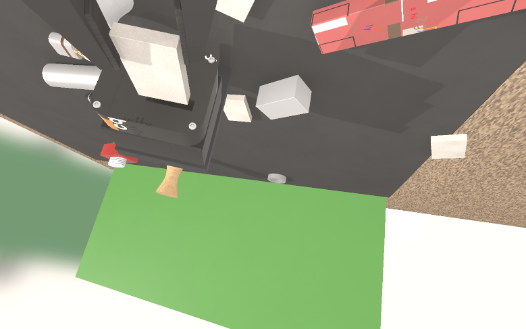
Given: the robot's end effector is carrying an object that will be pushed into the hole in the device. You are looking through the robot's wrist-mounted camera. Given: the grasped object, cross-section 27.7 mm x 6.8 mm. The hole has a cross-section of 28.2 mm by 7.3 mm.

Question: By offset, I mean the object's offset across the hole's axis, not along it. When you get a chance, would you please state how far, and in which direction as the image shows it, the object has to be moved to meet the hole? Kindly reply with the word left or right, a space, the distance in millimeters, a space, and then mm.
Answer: right 2 mm

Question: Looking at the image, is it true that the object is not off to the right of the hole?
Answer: Yes

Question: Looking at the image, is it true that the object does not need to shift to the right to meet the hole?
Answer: No

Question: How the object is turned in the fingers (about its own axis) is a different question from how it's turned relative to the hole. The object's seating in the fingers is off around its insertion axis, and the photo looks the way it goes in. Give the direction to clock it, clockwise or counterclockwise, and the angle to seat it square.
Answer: counterclockwise, 19.1°

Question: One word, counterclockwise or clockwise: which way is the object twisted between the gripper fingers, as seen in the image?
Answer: clockwise

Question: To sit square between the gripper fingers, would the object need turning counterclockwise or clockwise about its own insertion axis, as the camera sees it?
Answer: Counterclockwise
